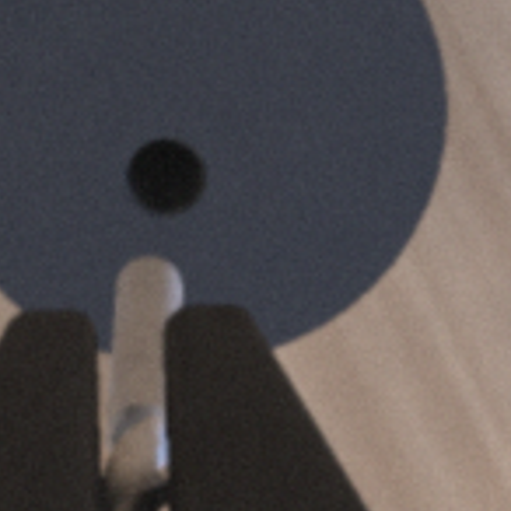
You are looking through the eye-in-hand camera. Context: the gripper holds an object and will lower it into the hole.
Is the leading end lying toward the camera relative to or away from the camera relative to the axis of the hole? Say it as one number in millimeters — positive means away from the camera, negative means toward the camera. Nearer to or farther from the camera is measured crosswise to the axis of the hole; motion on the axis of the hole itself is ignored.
-2.7
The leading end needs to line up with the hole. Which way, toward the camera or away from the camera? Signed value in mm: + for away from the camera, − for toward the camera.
2.7
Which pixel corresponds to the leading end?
[149, 285]
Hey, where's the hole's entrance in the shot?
[164, 176]
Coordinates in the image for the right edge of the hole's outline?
[202, 174]
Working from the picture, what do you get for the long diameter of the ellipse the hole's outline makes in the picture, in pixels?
76
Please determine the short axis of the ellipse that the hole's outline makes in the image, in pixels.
73
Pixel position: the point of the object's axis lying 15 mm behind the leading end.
[144, 382]
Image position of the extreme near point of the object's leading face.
[147, 254]
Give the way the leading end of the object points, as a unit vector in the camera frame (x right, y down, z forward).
[0.03, -0.26, 0.96]
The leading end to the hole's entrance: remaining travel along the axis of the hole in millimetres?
29.6 mm
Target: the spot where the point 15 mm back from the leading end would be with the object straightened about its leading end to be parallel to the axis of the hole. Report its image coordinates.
[154, 383]
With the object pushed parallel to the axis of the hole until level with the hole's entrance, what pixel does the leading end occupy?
[141, 135]
